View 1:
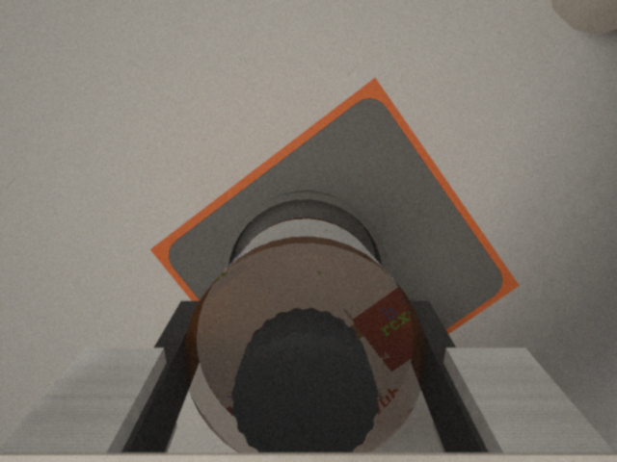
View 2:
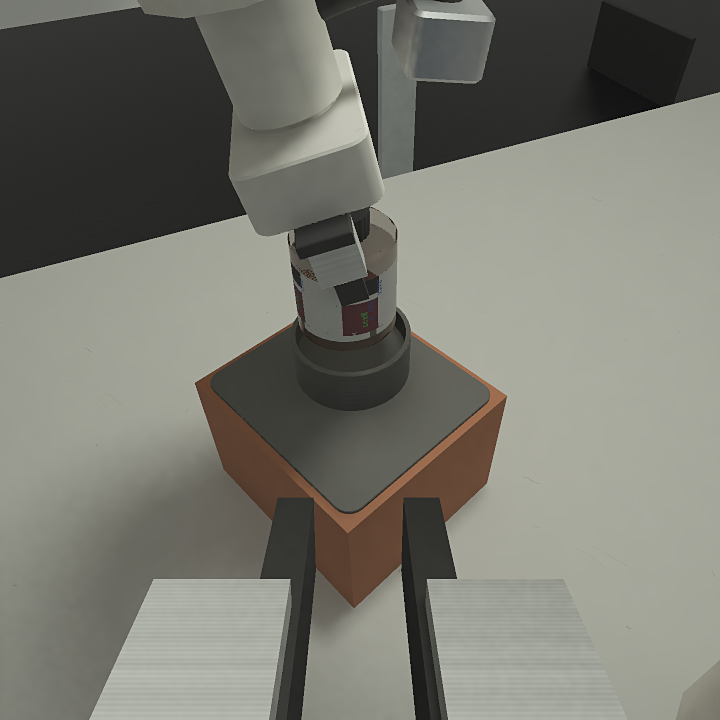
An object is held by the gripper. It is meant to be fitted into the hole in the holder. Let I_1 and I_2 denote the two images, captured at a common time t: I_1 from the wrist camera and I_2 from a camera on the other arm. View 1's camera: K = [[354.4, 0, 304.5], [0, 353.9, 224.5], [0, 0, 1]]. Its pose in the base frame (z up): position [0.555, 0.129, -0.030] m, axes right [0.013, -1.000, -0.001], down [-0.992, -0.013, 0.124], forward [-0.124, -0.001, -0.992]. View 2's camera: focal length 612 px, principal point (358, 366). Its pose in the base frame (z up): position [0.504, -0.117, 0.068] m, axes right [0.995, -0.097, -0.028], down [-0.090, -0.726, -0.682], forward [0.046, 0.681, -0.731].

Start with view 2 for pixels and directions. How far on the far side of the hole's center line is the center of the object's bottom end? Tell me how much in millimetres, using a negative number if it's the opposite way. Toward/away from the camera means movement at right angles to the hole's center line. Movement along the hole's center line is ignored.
0.0
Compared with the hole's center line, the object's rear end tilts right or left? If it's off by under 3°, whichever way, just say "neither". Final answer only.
neither
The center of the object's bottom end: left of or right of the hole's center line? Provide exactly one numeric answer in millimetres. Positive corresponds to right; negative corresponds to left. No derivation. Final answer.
-1.4
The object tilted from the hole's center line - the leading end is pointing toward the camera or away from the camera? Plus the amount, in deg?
0°
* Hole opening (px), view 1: (305, 276)
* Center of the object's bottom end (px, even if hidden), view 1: (304, 287)
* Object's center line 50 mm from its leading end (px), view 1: (304, 351)
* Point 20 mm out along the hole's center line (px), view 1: (305, 292)
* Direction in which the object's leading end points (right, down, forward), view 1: [0.00, -0.13, 0.99]
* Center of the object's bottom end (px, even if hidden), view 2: (347, 318)
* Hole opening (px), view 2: (350, 331)
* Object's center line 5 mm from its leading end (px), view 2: (347, 311)
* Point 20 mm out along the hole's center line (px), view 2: (349, 304)
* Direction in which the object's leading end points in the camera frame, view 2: [0.03, 0.68, 0.73]
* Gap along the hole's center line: 9.5 mm
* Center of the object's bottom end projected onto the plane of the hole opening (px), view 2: (348, 331)
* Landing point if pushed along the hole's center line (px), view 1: (305, 280)
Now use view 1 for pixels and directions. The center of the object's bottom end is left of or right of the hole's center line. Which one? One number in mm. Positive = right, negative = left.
-0.1
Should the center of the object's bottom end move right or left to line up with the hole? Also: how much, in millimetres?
Right, 0.1 mm
